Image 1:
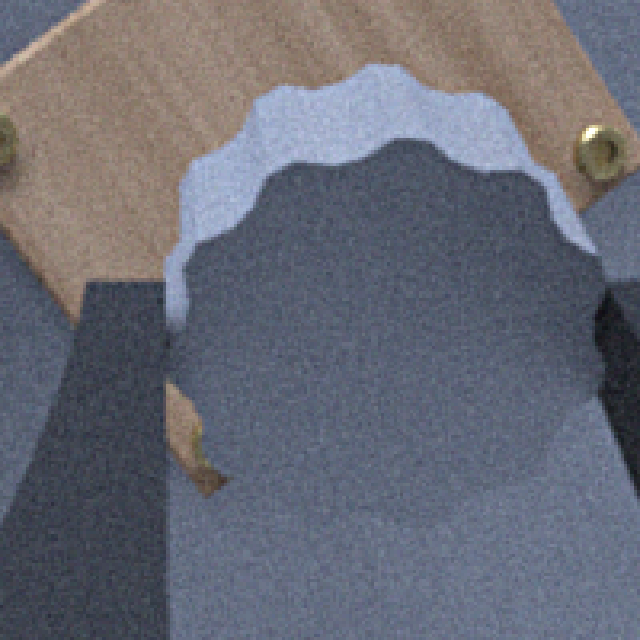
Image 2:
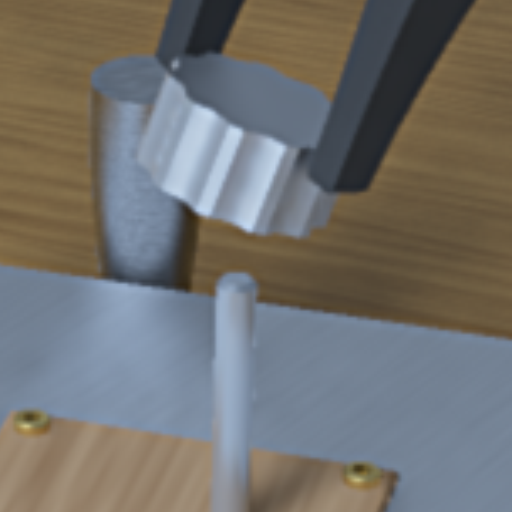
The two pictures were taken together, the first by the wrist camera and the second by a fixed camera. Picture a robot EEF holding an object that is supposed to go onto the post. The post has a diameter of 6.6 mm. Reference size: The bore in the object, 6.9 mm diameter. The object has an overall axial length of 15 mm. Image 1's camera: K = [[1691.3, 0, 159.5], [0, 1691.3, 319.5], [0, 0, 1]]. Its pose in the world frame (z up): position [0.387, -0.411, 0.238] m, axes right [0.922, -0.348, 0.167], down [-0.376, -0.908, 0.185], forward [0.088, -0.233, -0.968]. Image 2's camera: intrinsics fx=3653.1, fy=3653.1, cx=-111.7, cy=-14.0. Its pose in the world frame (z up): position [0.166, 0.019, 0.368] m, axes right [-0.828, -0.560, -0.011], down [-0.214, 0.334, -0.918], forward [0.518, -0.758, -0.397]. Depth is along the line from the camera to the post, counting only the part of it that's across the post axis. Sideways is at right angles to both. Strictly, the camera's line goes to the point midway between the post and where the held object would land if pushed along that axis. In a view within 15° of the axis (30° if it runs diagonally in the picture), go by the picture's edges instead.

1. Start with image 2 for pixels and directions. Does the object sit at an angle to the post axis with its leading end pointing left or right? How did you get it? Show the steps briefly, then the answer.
Leading end at (231, 185)
10 mm back along its center line: (253, 131)
If it were straight, that would be at (232, 129)
The difference has a component of 20.2 px right
At about 6.33 px/mm, that's 20.2 / 6.33 = 3.2 mm
Its tail end leans asin(3.2 / 10) = 19° that way, so its leading end points left
Answer: Left
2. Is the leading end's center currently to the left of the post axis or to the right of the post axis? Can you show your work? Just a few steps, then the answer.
Leading end at (231, 185), post at (237, 278)
Gap along the axis ≈ 18.6 mm
Pushed straight on, it lands at (228, 289)
Its miss has a component of 8.6 px left
Scale that way ≈ 6.19 px/mm
Offset = 8.6 / 6.19 = 1.4 mm
Answer: Left
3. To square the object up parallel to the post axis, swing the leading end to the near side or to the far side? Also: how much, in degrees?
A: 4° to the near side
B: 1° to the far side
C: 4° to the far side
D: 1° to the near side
C
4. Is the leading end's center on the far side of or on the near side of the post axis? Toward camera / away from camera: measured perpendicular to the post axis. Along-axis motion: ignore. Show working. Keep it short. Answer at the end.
Image 2: leading end at (231, 185), post at (237, 278)
Image 1: leading end at (364, 256), post at (325, 262)
Let g be the gap along the axis, d the offset away from image 2's camera, and s the offset to the right in image 2
s ≈ -1.4 mm
In image 2 it looks 14.8 mm out along the axis: 0.88 g + 0.47 d = 14.8
In image 1 it looks 2.5 mm out along the axis: 0.3 g + 0.94 d - 0.17 s = 2.5
Solving: g = 18.7 mm, d = -3.6 mm
Answer: Near side
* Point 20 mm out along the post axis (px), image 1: (390, 300)
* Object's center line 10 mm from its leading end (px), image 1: (378, 312)
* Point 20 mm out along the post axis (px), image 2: (240, 168)
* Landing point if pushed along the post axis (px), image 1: (306, 226)
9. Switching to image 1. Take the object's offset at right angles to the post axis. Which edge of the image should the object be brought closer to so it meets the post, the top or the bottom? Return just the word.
bottom
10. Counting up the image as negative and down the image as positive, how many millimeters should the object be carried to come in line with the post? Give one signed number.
+2.1 mm
